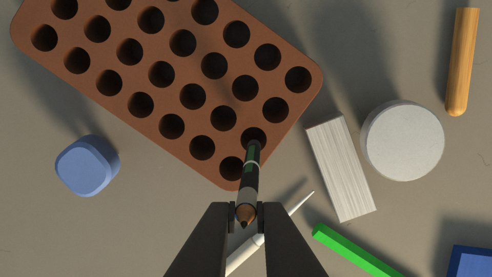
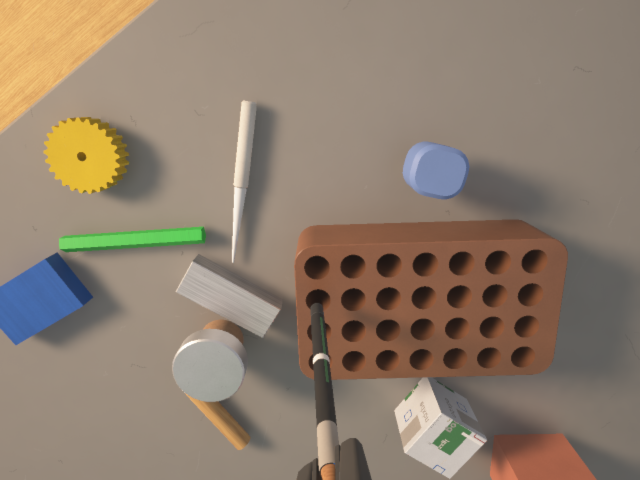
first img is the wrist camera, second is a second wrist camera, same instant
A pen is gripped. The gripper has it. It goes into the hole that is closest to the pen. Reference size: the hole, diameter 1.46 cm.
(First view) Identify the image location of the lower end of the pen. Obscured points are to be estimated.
[254, 145]
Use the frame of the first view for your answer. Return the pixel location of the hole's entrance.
[253, 139]
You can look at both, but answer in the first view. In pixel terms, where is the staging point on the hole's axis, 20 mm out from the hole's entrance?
[253, 148]
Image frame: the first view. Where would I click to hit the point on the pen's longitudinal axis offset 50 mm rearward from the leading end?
[251, 167]
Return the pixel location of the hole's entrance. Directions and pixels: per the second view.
[318, 300]
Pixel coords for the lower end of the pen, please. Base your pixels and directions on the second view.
[316, 308]
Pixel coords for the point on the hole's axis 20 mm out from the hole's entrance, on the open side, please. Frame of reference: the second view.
[317, 316]
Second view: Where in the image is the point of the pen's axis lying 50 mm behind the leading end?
[321, 358]
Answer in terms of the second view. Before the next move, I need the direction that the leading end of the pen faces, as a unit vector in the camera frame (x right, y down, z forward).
[-0.05, -0.30, 0.95]
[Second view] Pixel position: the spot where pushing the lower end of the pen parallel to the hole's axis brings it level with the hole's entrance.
[316, 299]
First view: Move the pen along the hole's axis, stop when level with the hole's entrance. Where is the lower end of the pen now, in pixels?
[254, 141]
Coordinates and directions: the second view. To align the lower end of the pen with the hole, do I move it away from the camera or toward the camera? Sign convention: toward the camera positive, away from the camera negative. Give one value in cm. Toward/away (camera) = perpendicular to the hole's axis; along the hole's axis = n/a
0.0
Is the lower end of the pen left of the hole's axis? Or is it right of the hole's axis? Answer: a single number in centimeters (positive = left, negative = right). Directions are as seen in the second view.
0.1
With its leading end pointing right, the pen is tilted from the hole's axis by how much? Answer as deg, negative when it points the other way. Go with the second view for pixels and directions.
-3
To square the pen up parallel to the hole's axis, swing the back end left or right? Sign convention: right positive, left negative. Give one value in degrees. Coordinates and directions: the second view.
-3
